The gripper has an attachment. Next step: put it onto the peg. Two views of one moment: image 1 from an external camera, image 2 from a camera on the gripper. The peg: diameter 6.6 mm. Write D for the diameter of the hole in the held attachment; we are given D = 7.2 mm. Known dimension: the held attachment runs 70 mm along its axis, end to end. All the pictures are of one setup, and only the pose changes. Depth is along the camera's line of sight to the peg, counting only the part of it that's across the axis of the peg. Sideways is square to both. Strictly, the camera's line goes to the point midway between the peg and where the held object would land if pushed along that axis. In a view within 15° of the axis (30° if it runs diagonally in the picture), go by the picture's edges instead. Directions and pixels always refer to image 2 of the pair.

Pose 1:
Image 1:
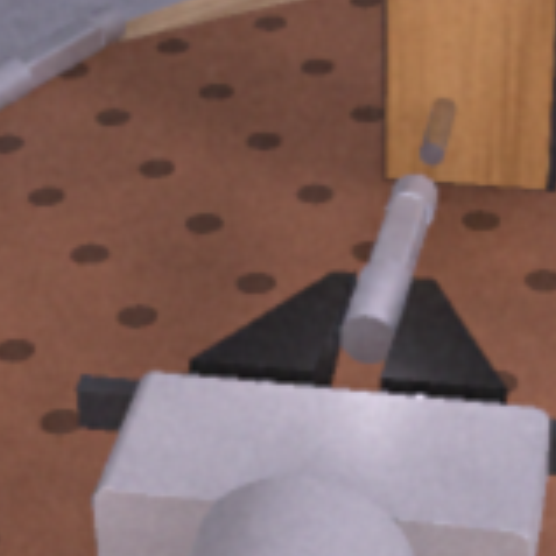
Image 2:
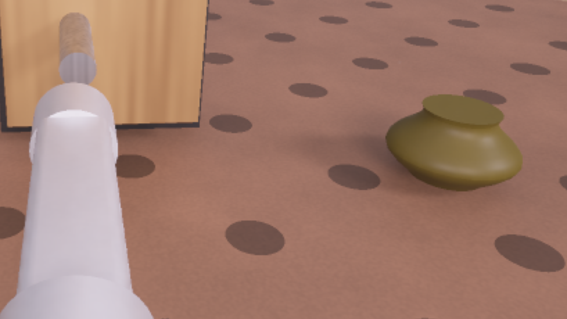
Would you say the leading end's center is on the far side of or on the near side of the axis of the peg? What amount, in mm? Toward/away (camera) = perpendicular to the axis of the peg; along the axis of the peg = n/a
0.8 mm to the near side

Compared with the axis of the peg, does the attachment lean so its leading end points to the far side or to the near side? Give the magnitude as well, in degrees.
2.1° to the far side

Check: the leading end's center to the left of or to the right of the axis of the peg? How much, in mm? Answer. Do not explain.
1.1 mm left

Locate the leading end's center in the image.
(73, 119)

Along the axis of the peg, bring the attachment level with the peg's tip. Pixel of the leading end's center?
(71, 66)

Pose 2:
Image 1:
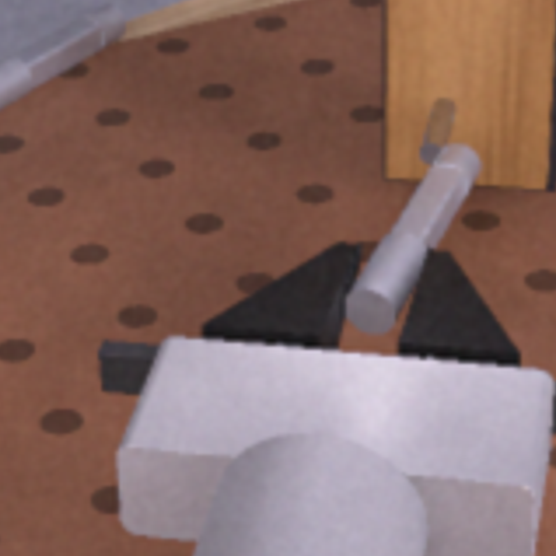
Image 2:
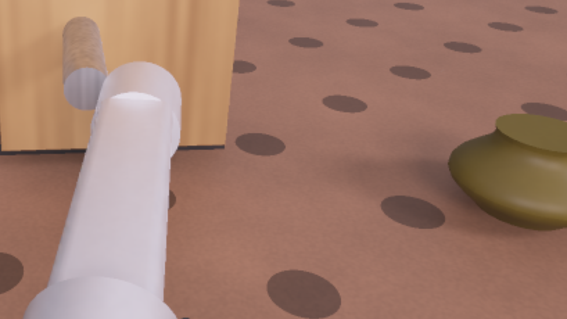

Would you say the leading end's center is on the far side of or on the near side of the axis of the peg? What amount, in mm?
2.5 mm to the far side

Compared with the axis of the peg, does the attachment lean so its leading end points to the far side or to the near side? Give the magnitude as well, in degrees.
0.1° to the near side

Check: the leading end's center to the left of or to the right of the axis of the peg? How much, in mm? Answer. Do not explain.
7.2 mm right

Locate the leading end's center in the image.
(140, 98)

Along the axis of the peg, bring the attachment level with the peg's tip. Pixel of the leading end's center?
(139, 94)

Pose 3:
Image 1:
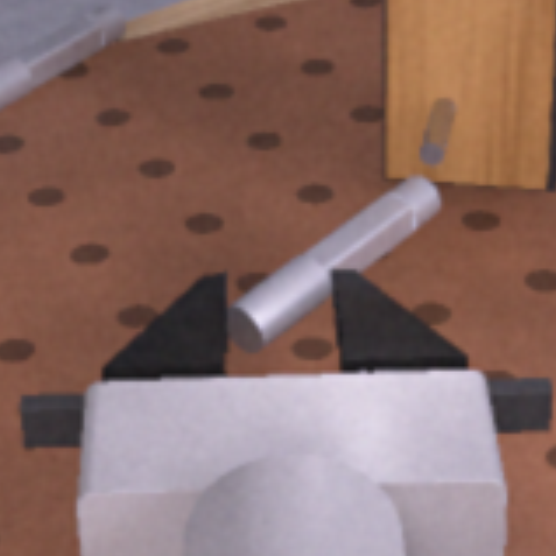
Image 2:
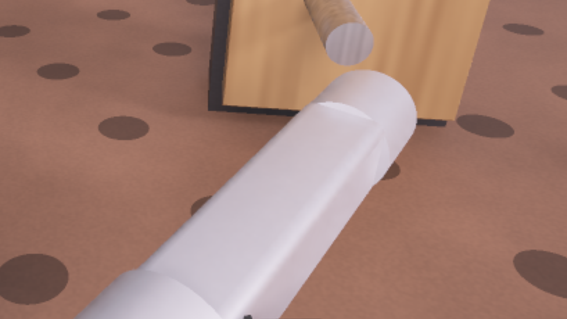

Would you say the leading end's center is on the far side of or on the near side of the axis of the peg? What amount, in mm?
2.7 mm to the far side

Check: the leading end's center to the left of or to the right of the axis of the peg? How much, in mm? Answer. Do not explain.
1.8 mm left

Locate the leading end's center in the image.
(368, 111)

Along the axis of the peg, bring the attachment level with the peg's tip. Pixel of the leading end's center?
(345, 65)

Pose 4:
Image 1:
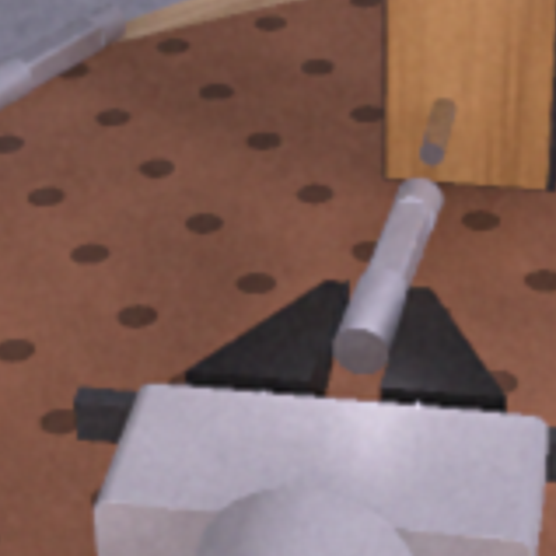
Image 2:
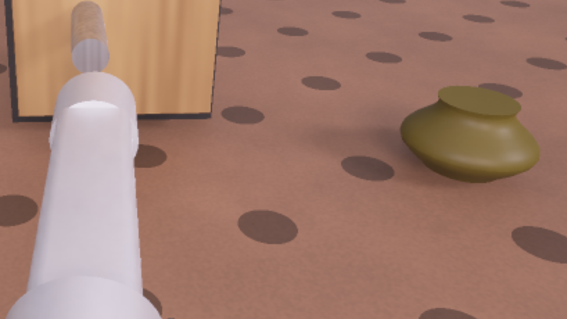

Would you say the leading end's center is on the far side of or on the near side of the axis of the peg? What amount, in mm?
0.2 mm to the near side

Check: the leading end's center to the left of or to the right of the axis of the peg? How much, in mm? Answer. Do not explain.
0.1 mm right

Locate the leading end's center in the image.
(95, 108)

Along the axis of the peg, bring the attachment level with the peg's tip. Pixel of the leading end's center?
(90, 55)
